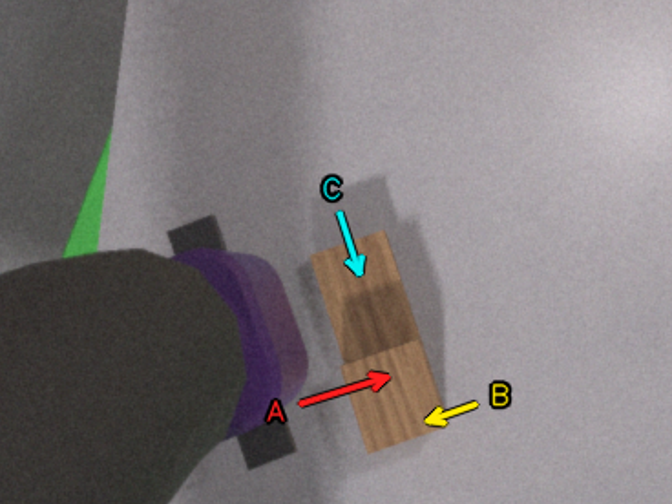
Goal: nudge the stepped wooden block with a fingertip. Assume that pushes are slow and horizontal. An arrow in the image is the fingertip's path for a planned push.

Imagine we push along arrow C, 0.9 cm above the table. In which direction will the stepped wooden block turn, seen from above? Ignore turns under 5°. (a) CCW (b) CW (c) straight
c
